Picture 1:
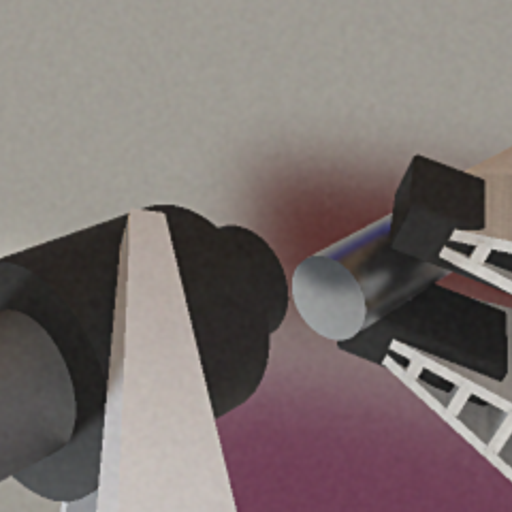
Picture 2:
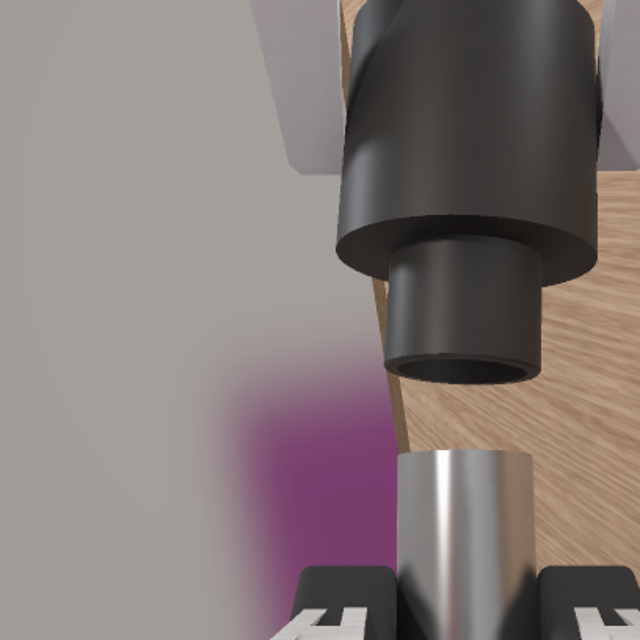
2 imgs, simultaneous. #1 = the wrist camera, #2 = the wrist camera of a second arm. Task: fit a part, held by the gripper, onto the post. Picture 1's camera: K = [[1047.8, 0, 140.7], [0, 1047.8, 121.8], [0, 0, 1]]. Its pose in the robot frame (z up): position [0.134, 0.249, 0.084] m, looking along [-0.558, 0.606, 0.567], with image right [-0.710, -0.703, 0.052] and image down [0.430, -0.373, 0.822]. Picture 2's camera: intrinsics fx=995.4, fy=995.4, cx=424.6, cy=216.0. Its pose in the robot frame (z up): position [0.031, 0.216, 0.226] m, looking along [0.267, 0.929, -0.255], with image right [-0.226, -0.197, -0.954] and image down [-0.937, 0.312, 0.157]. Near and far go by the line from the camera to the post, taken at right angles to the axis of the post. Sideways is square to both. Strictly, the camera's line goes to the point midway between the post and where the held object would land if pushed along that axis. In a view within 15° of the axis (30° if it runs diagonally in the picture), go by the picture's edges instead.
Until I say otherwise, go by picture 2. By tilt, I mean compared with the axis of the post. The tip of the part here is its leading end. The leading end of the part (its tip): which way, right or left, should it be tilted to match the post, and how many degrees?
Right, 2.6°
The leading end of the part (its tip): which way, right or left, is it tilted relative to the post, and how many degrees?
Left, 2.6°
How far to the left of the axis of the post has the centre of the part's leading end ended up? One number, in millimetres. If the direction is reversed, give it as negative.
0.2
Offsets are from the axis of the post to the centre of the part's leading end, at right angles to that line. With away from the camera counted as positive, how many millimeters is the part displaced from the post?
9.5 mm
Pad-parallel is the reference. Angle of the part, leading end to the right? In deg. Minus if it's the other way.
-4.2
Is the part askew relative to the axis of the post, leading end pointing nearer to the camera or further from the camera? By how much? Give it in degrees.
Nearer, 0.7 degrees
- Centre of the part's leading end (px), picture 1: (242, 281)
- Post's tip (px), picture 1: (327, 298)
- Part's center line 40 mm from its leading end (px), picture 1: (42, 373)
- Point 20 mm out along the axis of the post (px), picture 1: (245, 346)
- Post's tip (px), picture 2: (465, 456)
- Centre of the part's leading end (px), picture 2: (461, 371)
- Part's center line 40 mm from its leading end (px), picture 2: (472, 58)
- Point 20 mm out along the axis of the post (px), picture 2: (462, 265)
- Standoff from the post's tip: 10.2 mm
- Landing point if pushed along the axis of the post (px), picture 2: (463, 463)
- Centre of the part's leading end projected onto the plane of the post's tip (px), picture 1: (282, 260)
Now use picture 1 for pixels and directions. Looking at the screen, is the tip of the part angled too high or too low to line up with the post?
Too low
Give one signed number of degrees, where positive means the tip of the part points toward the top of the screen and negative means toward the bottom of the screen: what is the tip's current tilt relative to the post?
-1.7
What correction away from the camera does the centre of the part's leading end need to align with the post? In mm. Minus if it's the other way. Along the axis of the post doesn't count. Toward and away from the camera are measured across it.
-4.3
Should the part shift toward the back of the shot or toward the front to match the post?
Toward the front
